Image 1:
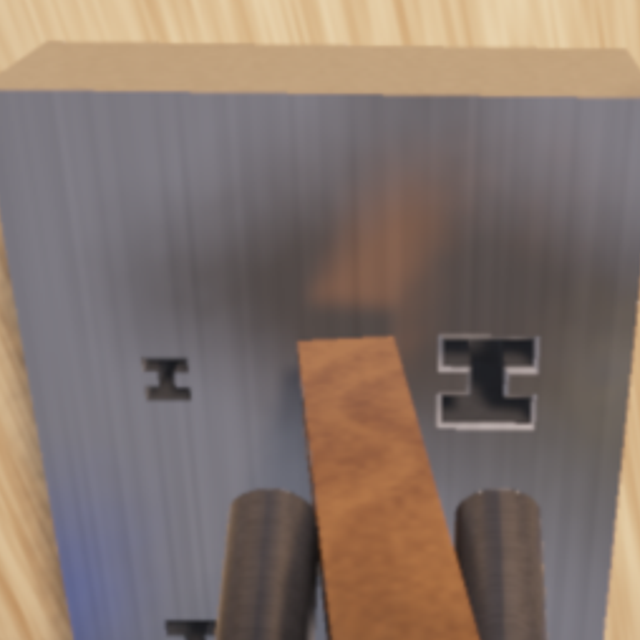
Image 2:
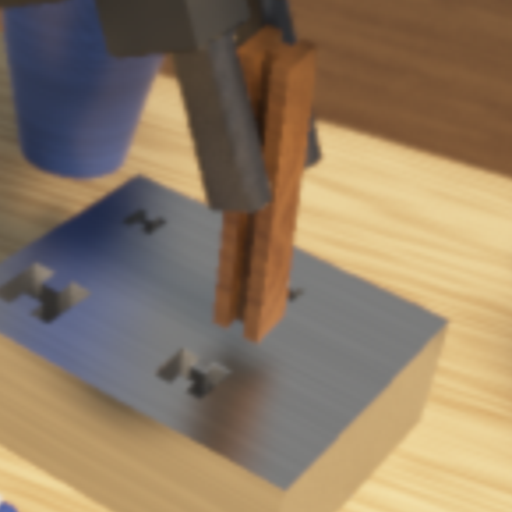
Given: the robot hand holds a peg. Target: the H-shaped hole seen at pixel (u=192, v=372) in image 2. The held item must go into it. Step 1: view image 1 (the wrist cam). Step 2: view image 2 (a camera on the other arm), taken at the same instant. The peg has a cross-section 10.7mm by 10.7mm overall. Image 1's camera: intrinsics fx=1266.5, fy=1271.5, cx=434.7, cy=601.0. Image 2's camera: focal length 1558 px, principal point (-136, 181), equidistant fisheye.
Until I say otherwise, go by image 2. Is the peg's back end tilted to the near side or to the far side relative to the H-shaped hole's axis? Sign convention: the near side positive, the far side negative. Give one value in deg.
7
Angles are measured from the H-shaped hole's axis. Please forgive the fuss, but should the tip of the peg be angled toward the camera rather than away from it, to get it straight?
Yes
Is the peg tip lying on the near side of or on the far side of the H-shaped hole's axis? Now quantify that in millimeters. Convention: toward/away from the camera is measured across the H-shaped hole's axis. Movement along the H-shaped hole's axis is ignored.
13.7 mm to the far side
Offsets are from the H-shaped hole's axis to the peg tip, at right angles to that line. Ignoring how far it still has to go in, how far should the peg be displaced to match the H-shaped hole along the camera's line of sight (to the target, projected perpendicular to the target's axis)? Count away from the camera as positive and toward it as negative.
-13.7 mm
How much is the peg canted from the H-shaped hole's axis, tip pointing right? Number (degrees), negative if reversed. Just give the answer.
3
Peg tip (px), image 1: (347, 383)
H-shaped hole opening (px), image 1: (487, 383)
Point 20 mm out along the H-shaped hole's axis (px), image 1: (494, 459)
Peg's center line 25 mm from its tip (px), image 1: (367, 487)
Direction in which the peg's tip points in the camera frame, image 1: [-0.13, -0.54, 0.83]
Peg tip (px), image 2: (248, 318)
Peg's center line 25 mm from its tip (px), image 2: (259, 221)
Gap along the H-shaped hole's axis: 5.7 mm
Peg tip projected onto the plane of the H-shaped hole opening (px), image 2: (244, 340)
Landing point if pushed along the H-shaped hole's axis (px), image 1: (350, 364)
